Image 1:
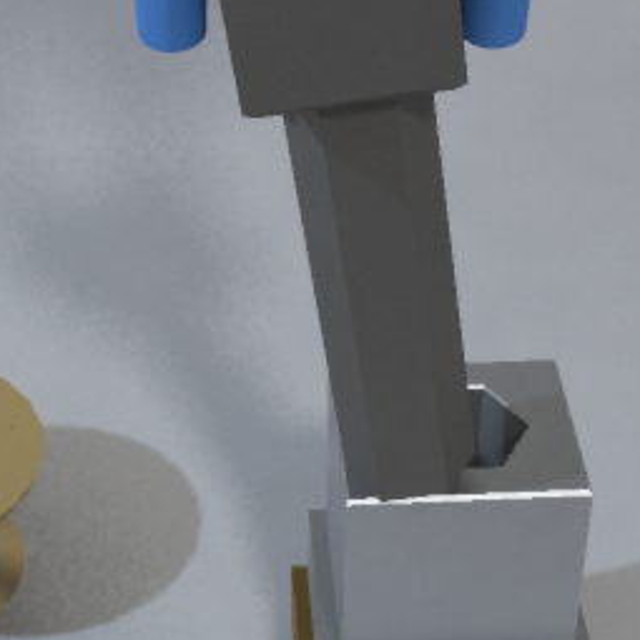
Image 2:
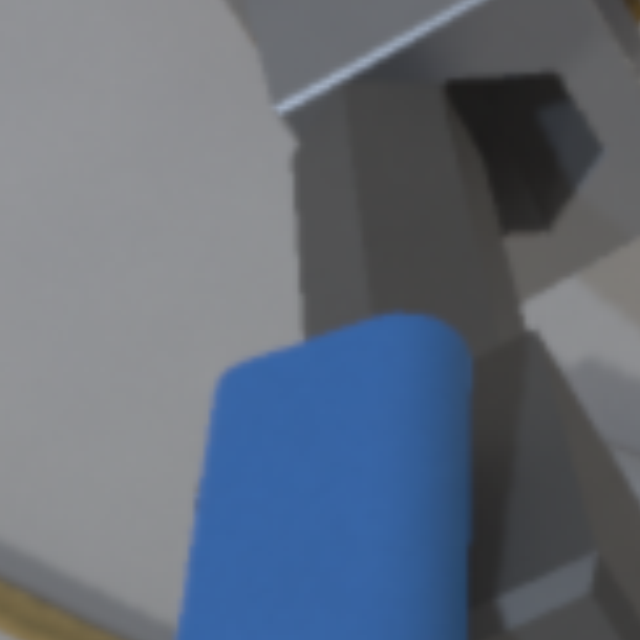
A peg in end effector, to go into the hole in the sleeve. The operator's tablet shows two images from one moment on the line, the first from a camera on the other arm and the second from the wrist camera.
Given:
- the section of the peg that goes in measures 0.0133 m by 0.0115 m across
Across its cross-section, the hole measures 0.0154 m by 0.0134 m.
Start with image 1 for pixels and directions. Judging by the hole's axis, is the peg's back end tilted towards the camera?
Yes

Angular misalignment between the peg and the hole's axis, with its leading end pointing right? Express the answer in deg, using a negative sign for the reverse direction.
8

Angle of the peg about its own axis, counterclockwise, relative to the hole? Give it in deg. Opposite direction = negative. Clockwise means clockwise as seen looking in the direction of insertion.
-2

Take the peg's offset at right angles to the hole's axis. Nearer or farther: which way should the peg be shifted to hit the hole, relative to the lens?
Farther

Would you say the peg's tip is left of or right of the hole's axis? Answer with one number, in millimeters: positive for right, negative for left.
-4.5

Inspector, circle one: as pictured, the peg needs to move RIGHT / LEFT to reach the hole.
Right

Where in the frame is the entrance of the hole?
[455, 426]

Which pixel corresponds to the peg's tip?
[410, 459]

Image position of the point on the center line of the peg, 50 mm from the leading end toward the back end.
[346, 23]

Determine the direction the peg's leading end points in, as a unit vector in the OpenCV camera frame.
[0.14, 0.73, 0.67]

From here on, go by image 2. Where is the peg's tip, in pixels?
[387, 157]

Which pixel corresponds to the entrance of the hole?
[500, 159]

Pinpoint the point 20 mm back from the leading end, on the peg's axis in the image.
[408, 289]

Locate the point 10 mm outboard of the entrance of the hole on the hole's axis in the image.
[532, 233]

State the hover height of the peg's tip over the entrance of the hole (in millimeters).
1.1 mm

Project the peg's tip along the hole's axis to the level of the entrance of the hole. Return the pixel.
[384, 149]

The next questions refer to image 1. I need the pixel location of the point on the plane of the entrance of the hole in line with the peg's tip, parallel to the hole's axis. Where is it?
[409, 467]
